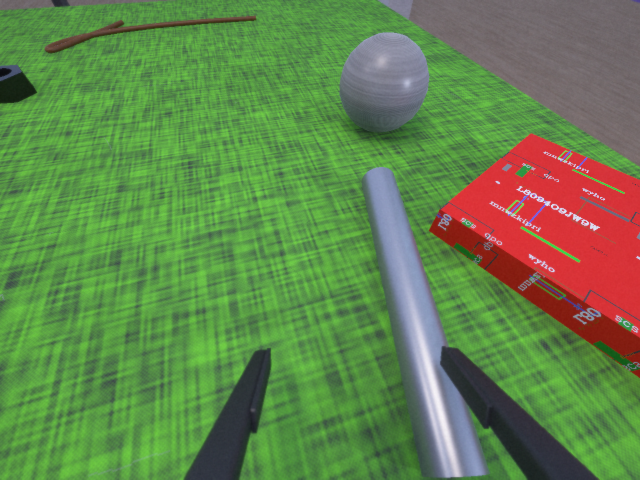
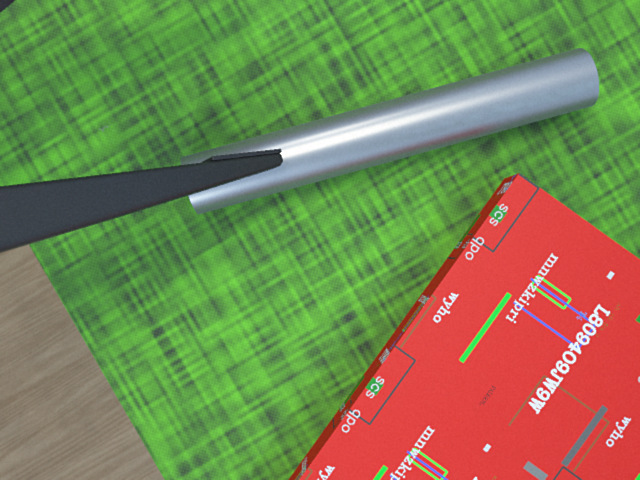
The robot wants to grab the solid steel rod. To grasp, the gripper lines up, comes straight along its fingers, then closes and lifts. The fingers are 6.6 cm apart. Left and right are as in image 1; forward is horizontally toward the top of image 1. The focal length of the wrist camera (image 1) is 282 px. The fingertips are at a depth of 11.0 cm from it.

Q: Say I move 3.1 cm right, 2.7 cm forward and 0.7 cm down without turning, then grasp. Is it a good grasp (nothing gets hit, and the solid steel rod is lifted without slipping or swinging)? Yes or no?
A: No

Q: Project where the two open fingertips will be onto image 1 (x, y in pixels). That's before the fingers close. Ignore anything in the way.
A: (345, 300) and (485, 299)

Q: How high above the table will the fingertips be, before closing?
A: 2.5 cm

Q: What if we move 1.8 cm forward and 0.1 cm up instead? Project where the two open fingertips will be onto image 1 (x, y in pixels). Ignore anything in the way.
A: (275, 310) and (430, 309)

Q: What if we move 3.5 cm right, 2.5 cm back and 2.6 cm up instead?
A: (385, 430) and (632, 425)

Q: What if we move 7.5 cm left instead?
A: (75, 355) and (249, 353)

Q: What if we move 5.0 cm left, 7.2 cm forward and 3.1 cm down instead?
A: (208, 250) and (314, 250)
